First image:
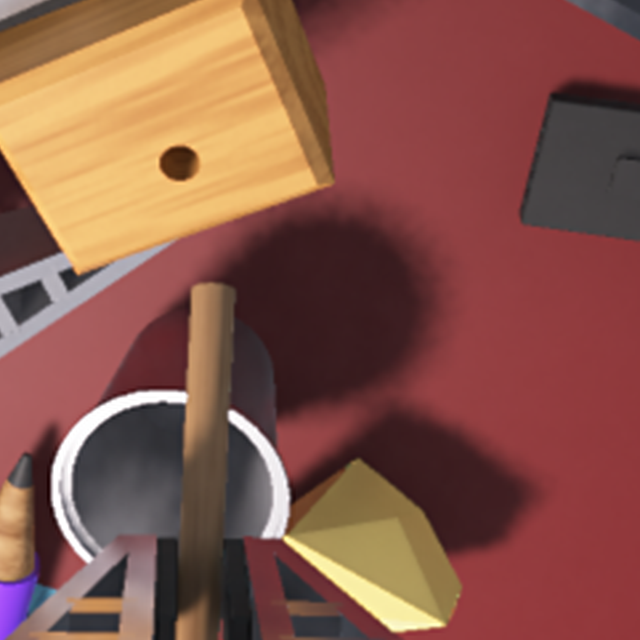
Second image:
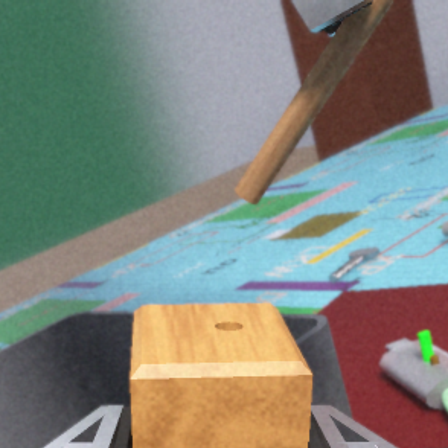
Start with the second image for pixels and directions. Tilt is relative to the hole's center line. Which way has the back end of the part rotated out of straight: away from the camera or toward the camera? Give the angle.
Toward the camera, 12.9°
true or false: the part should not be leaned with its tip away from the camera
true
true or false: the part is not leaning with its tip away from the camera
false
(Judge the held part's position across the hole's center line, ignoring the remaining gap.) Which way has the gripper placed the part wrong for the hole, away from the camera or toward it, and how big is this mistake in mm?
Away from the camera, 3.4 mm.
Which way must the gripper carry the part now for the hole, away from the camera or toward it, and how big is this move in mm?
Toward the camera, 3.4 mm.
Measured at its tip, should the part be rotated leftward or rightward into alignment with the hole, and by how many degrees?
Rightward, 31.0°
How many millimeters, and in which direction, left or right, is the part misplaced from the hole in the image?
2.5 mm, right
